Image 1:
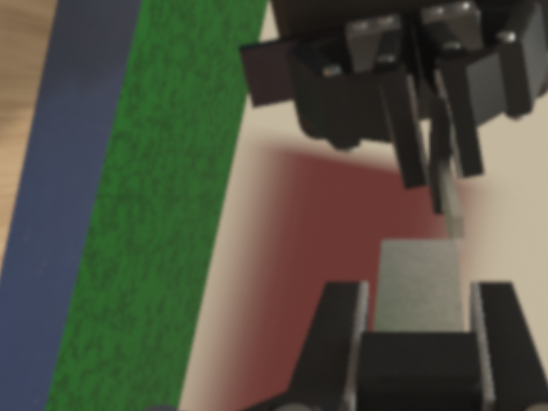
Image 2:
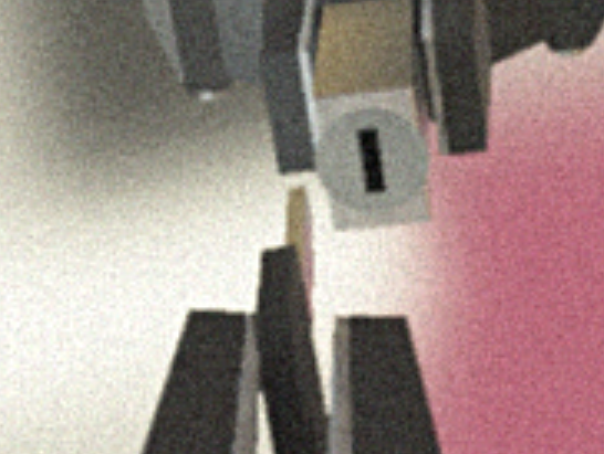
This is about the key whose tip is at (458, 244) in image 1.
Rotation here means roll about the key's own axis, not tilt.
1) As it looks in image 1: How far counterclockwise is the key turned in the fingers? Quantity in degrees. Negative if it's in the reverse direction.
-11.4

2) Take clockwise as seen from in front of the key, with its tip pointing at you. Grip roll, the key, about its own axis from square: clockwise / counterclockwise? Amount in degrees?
Clockwise, 11.4°

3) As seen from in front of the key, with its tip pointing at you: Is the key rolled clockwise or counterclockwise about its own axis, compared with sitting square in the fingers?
Clockwise
